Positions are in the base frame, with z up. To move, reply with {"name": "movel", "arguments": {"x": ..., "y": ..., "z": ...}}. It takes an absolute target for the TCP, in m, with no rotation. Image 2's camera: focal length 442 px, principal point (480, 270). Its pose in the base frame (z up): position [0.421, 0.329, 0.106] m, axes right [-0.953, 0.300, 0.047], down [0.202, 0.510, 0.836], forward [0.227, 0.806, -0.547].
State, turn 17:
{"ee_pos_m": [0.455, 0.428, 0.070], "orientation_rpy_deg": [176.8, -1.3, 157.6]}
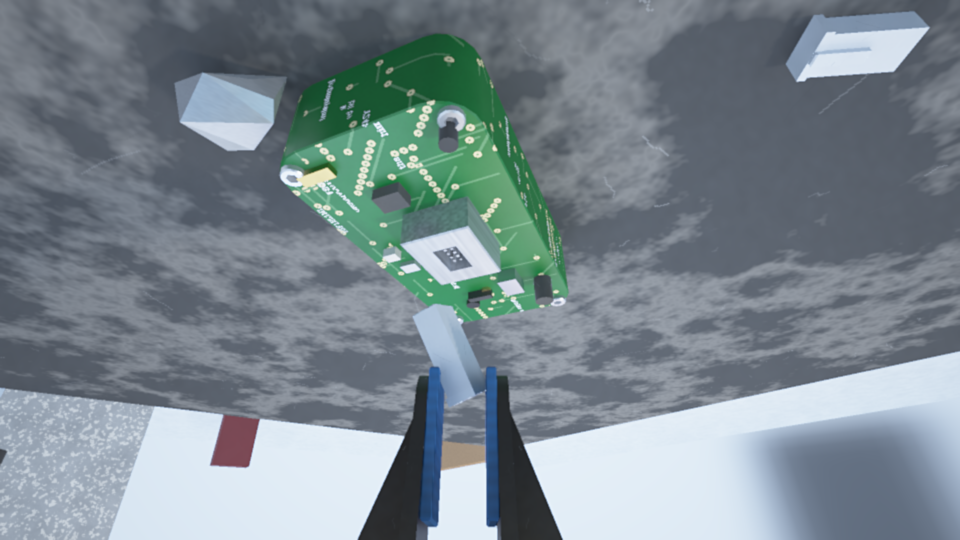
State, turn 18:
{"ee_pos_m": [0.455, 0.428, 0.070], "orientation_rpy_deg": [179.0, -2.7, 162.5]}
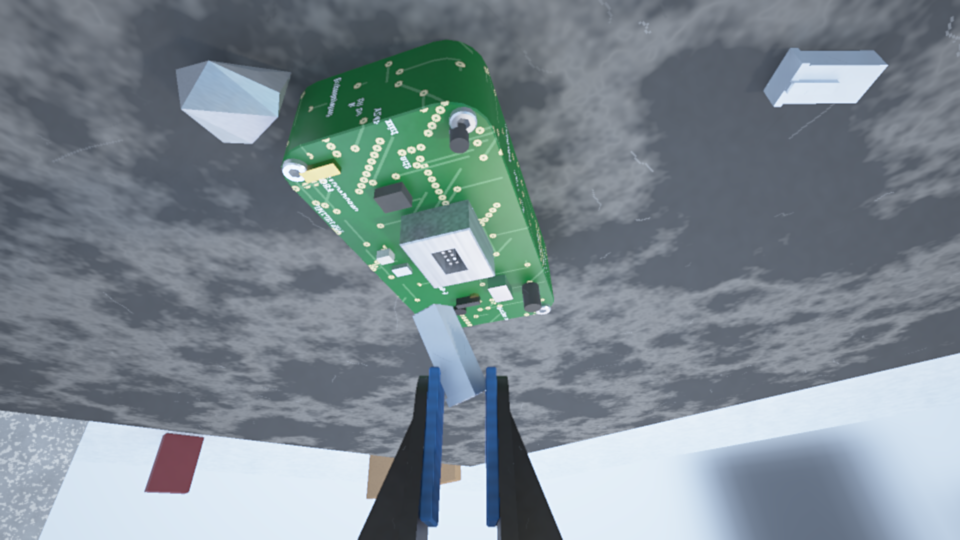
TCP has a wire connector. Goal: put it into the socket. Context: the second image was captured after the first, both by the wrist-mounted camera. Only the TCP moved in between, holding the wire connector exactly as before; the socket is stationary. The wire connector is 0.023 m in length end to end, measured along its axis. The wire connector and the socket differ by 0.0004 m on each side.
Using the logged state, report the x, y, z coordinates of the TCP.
[0.455, 0.428, 0.070]

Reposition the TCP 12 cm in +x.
{"name": "movel", "arguments": {"x": 0.575, "y": 0.428, "z": 0.070}}
